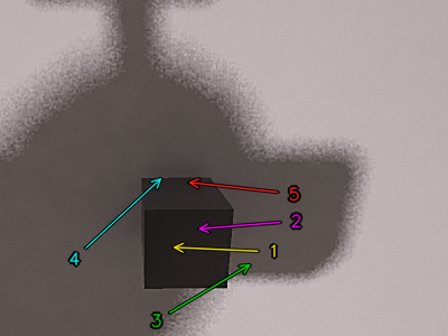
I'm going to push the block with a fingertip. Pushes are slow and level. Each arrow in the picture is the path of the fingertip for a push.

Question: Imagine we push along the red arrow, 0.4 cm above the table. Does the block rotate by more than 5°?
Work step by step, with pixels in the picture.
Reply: The push goes from [277, 192] to [189, 182].
In the picture, it goes mostly left.
The center of mass is at [180, 227]. Projected to the push's height, it's at [175, 213].
The push's line passes above the center of mass.
Pushing left, above the center of mass, turns it counterclockwise.
Answer: Yes
